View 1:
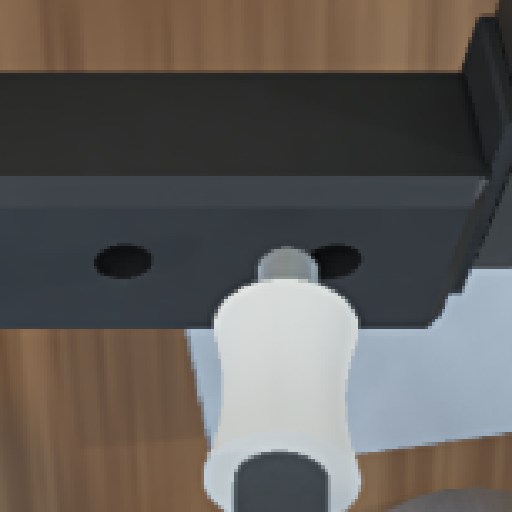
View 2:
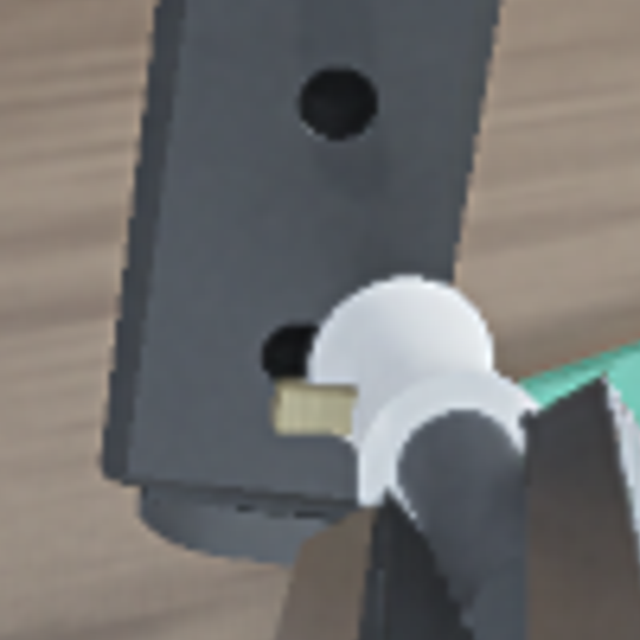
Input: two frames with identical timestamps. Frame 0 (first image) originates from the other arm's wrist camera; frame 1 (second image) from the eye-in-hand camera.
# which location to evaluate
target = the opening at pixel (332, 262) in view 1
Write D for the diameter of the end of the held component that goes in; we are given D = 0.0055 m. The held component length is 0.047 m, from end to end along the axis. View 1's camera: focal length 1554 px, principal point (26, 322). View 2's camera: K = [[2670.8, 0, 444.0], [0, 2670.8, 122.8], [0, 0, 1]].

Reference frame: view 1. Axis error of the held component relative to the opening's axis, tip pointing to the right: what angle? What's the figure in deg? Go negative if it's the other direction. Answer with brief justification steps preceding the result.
Tip at (287, 267)
20 mm back along its center line: (282, 428)
If it were straight, that would be at (309, 448)
The difference has a component of 22.6 px to the left
At about 11.62 px/mm, that's 22.6 / 11.62 = 1.9 mm
Its back end leans asin(1.9 / 20) = 5° that way, so its tip points to the right
So: 5

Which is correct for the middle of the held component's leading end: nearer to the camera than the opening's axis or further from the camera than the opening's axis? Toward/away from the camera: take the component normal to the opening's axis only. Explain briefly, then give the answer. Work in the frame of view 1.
View 1: tip at (287, 267), opening at (332, 262)
View 2: tip at (378, 326), opening at (299, 357)
Let g be the gap along the axis, d the offset away from view 1's camera, and s the offset to the right in view 1
s ≈ -4.3 mm
In view 1 it looks -0.1 mm out along the axis: 0.81 g + 0.59 d + 0.01 s = -0.1
In view 2 it looks 5.8 mm across the axis (right is positive): -1.0 d + 0.08 s = 5.8
Solving: g = 4.4 mm, d = -6.1 mm
So: Nearer

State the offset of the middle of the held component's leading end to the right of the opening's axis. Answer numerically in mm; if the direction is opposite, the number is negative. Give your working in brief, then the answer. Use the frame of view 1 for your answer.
Tip at (287, 267), opening at (332, 262)
Gap along the axis ≈ 4.4 mm
Pushed straight in, it lands at (282, 231)
Its miss has a component of 45.0 px to the left
Scale that way ≈ 10.36 px/mm
Offset = 45.0 / 10.36 = 4.3 mm
So: -4.3

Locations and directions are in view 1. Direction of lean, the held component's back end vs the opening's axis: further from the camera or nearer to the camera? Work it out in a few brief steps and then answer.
If it were straight, the held component would be seen about 54° from end-on
It's seen about 44° from end-on
Its back end leans 54 - 44 = 10° nearer to the camera, so its tip points further from the camera
So: Nearer
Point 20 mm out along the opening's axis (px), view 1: (356, 434)
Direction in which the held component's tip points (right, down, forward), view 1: [0.13, -0.72, 0.68]
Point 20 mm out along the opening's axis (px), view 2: (301, 495)
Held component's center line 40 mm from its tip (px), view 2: (511, 563)
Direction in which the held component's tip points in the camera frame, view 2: [-0.22, -0.28, 0.93]
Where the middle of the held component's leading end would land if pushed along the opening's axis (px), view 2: (376, 298)
